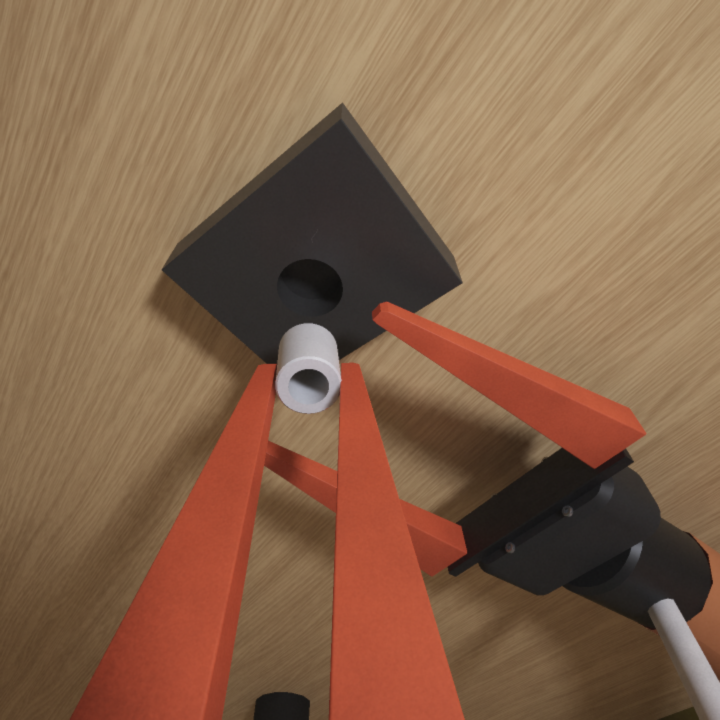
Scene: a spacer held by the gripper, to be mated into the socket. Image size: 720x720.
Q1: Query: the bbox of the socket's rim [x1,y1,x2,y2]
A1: [277, 259, 342, 316]
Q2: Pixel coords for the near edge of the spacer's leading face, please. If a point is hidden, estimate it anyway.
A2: (311, 323)
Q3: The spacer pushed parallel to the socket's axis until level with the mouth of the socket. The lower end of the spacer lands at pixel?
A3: (311, 317)
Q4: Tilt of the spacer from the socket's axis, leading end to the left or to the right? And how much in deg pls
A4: 3° left
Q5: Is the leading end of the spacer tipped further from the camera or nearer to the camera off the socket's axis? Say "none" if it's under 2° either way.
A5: further
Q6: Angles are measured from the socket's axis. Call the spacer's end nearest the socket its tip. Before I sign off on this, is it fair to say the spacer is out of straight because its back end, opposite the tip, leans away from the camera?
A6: No
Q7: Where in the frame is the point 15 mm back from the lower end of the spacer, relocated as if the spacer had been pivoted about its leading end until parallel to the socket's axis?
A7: (305, 375)
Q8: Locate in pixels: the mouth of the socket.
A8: (310, 288)
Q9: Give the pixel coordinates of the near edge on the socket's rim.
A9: (313, 259)
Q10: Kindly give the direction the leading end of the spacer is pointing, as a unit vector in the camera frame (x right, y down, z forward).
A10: [-0.10, -0.45, 0.89]
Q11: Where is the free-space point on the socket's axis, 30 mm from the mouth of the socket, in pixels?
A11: (304, 332)
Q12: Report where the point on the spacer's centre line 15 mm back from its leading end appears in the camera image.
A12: (308, 368)
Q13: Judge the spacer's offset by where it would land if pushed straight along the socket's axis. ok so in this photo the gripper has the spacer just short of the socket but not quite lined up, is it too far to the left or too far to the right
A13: too far to the right
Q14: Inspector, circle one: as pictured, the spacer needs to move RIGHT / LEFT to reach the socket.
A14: Left
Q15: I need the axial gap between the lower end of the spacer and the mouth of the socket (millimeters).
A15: 22
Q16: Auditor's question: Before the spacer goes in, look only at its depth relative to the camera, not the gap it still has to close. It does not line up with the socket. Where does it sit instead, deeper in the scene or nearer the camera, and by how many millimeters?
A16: Deeper in the scene, 13 mm
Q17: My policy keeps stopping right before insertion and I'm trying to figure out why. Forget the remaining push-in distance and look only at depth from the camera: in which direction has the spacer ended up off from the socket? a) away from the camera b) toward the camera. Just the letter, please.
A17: a
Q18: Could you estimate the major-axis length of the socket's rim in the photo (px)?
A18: 66
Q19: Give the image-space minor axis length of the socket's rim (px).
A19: 57
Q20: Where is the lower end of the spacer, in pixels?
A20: (308, 350)
